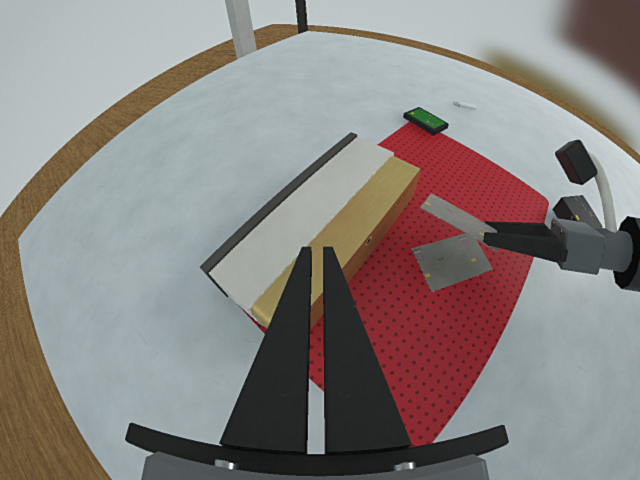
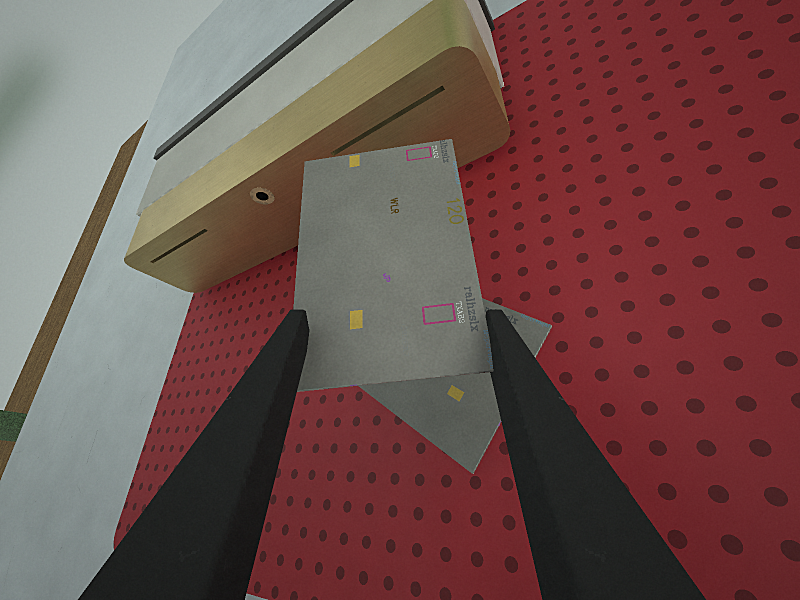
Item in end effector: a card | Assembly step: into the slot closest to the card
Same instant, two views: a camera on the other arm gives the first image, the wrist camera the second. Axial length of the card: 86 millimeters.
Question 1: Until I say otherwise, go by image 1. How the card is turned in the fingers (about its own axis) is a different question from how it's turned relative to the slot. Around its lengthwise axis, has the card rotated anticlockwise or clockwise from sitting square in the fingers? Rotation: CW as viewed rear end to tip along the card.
anticlockwise
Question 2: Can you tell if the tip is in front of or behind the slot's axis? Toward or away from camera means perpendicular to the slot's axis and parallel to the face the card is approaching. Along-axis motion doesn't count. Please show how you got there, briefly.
Image 1: tip at [426, 199], slot at [404, 194]
Image 2: tip at [377, 150], slot at [383, 123]
Let g be the gap along the axis, d the offset away from image 1's camera, and s the offset downward in image 1
s ≈ -6.0 mm
In image 1 it looks 22.7 mm out along the axis: 0.98 g + 0.19 d = 22.7
In image 2 it looks -2.2 mm across the axis (right is positive): 0.98 d - 0.18 s = -2.2
Solving: g = 23.8 mm, d = -3.3 mm
Answer: in front
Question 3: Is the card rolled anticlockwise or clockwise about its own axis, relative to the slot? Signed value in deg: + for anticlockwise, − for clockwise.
-25
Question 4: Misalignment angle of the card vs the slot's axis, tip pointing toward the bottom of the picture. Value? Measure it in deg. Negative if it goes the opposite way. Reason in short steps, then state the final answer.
Tip at [426, 199]
50 mm back along its center line: [468, 223]
If it were straight, that would be at [468, 223]
The difference has a component of 0.3 px toward the top of the picture
At about 0.98 px/mm, that's 0.3 / 0.98 = 0.3 mm
Its rear end leans asin(0.3 / 50) = 0° that way
Answer: 0
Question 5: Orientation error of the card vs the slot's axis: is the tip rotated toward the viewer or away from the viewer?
toward
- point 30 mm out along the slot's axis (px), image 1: [429, 207]
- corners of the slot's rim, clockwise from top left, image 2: [331, 152], [441, 85], [444, 90], [334, 155]
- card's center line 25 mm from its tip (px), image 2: [380, 202]
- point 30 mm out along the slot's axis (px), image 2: [383, 176]
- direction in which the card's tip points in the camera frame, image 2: [-0.06, -0.87, 0.48]
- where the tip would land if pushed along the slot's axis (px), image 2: [377, 109]
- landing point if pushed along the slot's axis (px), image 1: [406, 189]
